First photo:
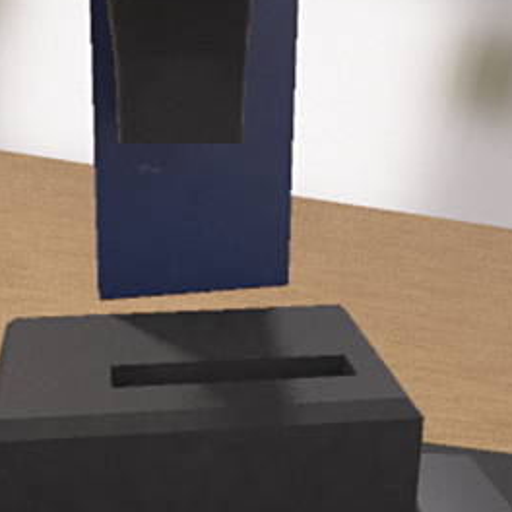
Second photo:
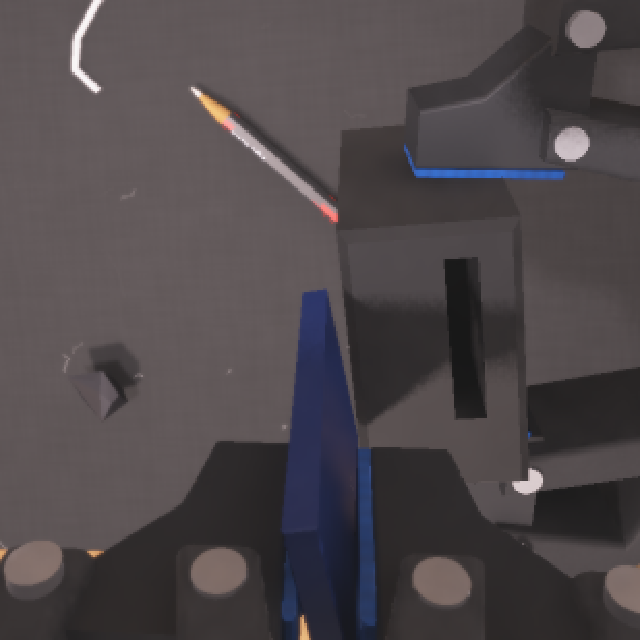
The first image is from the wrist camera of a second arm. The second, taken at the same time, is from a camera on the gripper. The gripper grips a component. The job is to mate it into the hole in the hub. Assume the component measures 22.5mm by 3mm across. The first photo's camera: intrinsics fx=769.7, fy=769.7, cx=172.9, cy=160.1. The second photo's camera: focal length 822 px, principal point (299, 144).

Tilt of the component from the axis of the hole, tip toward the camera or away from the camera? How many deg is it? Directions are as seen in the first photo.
away, 1°

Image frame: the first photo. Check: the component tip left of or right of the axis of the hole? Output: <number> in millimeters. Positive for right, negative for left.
-4.3

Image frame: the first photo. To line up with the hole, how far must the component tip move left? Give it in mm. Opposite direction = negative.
-4.3

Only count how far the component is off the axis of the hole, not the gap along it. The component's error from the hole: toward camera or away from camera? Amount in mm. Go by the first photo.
Away from camera, 16.9 mm.

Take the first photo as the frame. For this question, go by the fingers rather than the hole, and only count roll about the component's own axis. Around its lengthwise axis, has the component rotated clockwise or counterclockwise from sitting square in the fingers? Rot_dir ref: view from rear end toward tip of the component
counterclockwise

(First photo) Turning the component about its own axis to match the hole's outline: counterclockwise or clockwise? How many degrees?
clockwise, 5°

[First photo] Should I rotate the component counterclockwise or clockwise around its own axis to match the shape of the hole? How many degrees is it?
clockwise, 5°
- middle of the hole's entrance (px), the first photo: (232, 370)
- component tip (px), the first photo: (193, 288)
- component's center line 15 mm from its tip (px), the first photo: (194, 166)
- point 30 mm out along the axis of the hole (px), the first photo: (239, 61)
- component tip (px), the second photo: (331, 366)
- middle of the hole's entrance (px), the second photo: (466, 341)
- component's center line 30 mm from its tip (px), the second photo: (327, 551)
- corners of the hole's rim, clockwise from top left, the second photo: (444, 259), (478, 256), (487, 418), (454, 420)
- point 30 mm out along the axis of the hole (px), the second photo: (507, 520)
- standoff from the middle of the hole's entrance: 1.0 mm
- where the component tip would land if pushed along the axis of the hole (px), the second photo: (331, 361)
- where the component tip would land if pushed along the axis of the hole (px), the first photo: (193, 296)

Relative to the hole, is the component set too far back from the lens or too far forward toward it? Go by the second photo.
Too far back from the lens, 1.8 mm.

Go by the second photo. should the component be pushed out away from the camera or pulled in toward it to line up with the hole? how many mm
pulled in toward the camera, 1.8 mm
